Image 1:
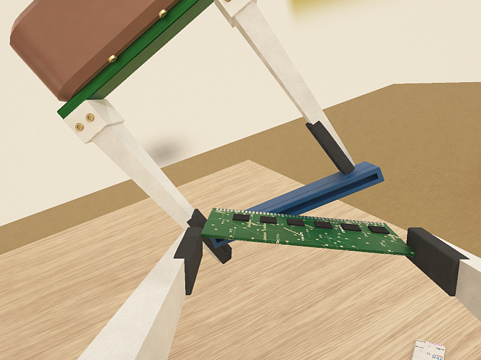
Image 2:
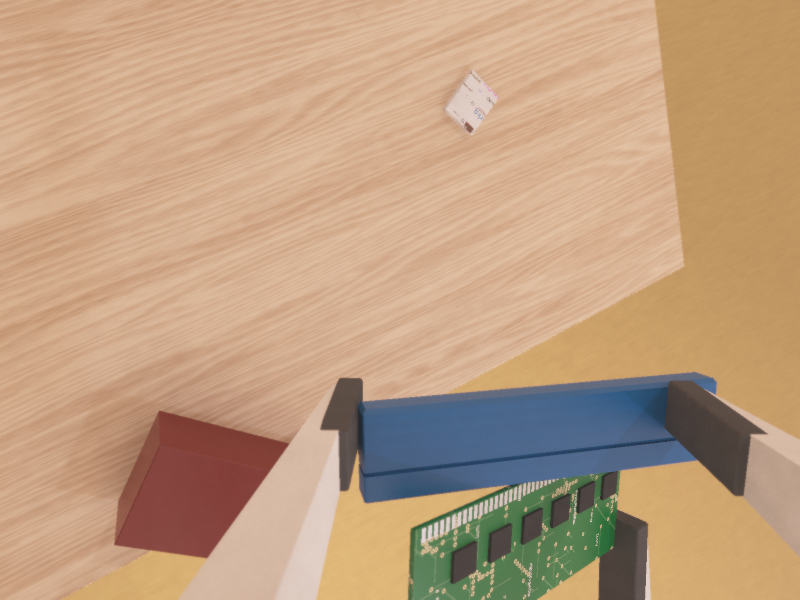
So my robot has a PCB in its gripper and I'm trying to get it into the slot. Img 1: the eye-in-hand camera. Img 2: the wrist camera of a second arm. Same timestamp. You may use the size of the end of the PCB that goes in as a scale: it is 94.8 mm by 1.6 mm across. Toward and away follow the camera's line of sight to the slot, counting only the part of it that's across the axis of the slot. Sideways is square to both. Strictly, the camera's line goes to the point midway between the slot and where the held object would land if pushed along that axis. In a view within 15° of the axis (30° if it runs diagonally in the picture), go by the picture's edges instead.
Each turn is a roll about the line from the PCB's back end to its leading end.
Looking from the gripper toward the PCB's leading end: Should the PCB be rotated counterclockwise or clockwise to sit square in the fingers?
Counterclockwise
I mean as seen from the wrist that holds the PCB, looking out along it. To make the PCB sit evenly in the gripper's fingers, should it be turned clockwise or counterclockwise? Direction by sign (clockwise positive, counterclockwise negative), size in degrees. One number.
-4
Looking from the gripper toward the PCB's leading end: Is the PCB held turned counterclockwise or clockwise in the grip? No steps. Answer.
Clockwise
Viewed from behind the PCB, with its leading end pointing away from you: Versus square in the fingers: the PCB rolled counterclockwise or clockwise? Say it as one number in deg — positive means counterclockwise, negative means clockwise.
-4
